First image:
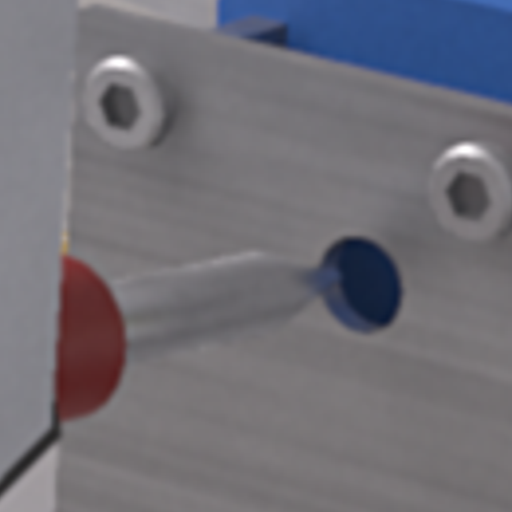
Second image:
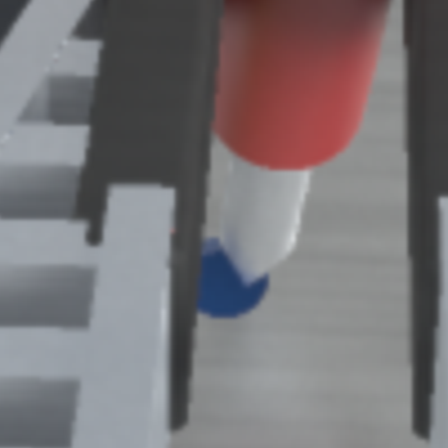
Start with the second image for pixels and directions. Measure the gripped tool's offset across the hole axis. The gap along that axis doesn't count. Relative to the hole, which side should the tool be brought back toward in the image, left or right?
Left
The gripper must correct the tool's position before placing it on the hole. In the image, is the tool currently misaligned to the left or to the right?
To the right
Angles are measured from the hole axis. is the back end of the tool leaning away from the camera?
no
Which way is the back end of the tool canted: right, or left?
It's canted right.
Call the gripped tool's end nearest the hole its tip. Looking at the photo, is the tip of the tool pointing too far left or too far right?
It's pointing too far left.
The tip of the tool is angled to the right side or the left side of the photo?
It is angled to the left side.
